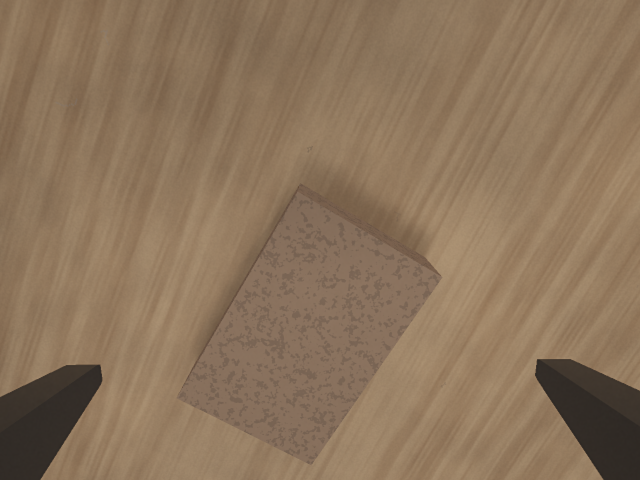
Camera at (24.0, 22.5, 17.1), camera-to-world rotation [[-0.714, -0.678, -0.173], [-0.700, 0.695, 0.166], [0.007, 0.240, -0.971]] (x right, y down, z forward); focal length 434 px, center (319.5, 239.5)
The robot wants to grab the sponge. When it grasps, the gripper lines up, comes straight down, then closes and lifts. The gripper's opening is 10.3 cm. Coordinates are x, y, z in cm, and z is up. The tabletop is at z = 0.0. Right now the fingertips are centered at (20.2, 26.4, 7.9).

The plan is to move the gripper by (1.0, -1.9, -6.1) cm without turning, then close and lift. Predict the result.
It slips out as the fingers close.

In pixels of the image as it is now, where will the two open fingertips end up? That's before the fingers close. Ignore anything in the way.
(193, 232) and (477, 229)

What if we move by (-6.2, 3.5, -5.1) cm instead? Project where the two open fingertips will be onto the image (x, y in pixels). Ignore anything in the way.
(235, 460) and (500, 456)

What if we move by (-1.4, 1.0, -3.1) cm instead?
(164, 366) and (489, 362)
